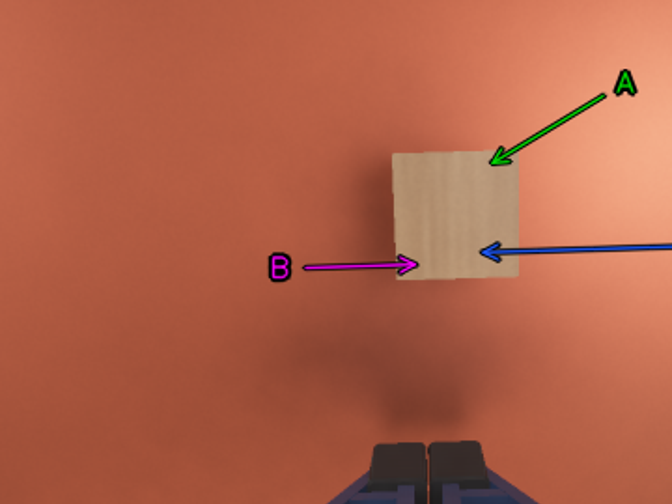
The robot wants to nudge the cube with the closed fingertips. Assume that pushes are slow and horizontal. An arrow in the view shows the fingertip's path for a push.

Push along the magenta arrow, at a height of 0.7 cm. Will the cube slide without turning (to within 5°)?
No
